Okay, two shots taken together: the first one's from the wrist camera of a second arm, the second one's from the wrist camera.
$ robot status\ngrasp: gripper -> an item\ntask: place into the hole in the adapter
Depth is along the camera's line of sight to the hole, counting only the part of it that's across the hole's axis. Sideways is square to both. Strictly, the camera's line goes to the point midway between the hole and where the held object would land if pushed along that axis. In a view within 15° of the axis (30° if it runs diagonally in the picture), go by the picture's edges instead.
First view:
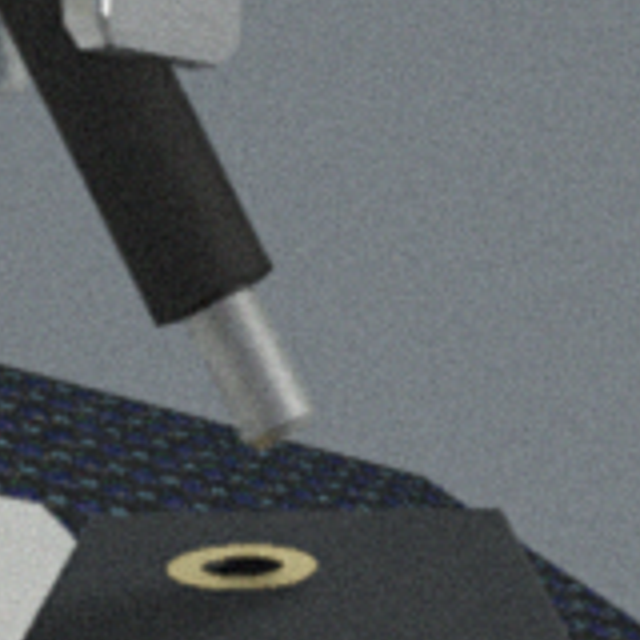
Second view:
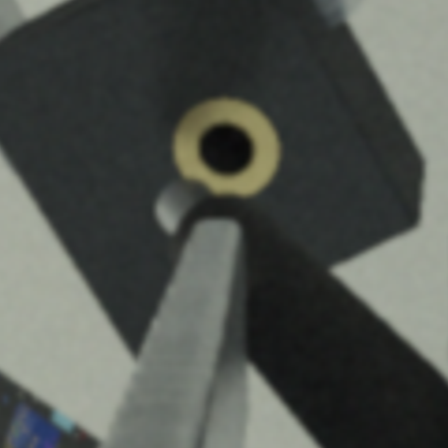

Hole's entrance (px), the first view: (242, 566)
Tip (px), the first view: (285, 437)
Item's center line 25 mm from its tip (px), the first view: (125, 119)
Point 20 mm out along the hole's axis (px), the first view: (234, 282)
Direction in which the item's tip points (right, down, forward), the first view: [0.45, 0.89, -0.03]
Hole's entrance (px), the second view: (226, 149)
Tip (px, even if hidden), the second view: (183, 202)
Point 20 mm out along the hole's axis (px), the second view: (185, 228)
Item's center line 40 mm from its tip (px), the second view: (360, 389)
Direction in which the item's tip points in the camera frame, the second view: [-0.44, -0.21, 0.87]
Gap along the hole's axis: 9.1 mm
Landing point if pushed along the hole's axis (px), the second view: (201, 168)
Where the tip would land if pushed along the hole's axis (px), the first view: (288, 563)

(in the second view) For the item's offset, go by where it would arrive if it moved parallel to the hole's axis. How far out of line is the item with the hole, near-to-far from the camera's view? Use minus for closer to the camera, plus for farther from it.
+3.0 mm

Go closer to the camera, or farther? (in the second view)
Closer.

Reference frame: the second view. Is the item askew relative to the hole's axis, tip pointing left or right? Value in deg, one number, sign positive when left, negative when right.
25

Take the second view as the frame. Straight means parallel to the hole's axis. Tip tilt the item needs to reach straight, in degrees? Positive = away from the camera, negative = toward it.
-16°
